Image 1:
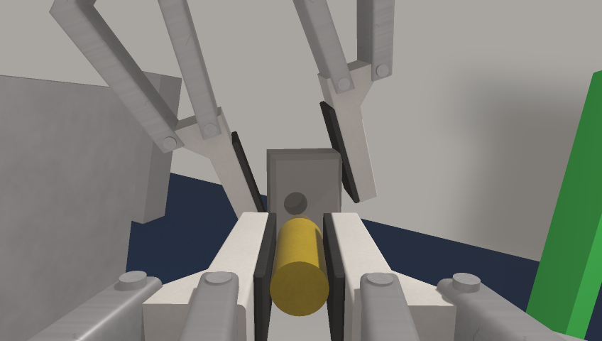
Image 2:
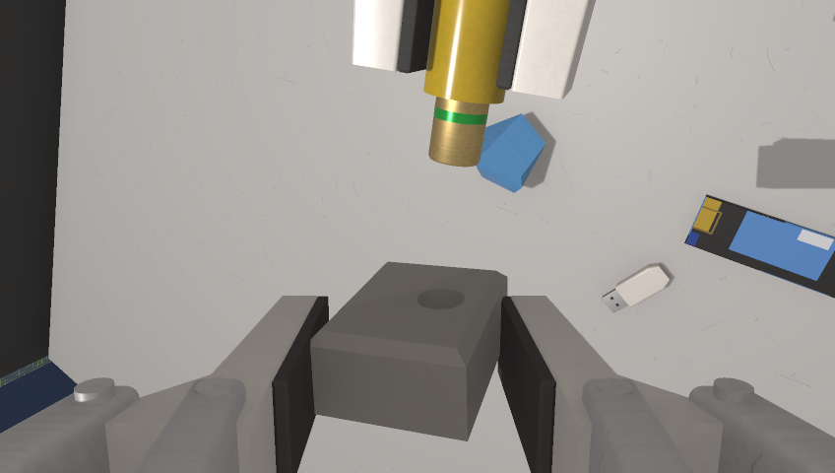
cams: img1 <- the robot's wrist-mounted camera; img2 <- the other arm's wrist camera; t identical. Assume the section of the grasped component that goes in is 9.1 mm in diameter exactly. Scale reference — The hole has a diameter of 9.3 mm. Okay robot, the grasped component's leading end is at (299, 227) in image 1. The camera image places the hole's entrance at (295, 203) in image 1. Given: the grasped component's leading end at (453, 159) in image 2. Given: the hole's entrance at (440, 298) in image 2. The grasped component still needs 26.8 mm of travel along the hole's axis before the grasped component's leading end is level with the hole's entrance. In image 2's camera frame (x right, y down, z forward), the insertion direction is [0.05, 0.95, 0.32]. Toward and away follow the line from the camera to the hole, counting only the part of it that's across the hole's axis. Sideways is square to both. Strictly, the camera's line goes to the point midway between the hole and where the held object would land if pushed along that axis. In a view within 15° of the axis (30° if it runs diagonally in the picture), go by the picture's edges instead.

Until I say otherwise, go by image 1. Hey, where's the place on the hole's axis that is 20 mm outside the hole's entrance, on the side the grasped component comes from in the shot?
(305, 219)
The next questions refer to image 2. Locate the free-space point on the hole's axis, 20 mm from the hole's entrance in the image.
(437, 197)
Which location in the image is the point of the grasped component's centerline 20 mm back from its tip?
(472, 40)
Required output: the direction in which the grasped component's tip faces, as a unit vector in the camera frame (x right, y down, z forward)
[-0.12, 0.92, 0.37]
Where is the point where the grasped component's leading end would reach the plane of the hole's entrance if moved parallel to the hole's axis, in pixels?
(457, 299)
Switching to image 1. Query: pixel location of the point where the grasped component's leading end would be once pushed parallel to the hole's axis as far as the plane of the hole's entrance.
(287, 205)
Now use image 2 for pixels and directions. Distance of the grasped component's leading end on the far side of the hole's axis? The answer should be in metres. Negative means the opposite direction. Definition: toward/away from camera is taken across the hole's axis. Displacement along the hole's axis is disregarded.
-0.0005
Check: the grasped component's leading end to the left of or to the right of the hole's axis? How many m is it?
right, 0.0031 m
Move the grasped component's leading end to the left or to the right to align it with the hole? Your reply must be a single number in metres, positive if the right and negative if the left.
-0.0031
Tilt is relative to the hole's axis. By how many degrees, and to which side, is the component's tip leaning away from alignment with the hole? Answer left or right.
10 degrees, left
